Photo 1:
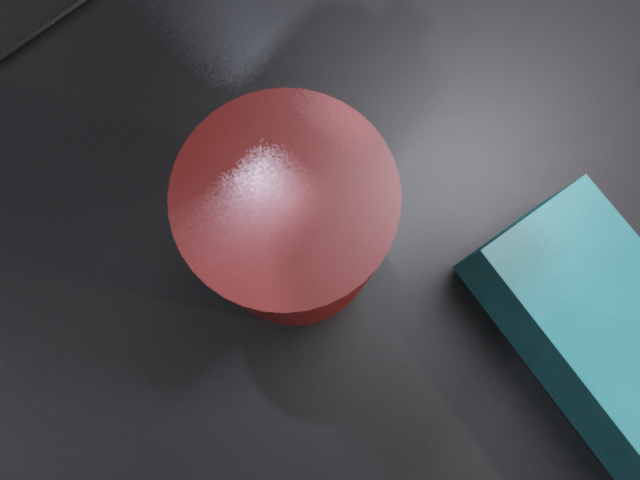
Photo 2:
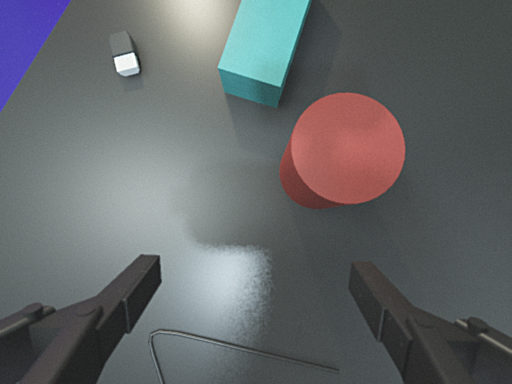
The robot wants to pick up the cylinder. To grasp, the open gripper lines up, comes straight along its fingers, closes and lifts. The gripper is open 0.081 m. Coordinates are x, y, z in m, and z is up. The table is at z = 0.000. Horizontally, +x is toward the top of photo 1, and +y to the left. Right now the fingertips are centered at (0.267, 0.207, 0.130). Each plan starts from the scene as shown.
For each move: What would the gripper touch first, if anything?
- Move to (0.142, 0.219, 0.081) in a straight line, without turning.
The cylinder
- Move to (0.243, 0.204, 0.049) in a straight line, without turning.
Nothing
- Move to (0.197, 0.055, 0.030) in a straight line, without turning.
The cylinder
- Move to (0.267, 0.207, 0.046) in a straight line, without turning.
Nothing
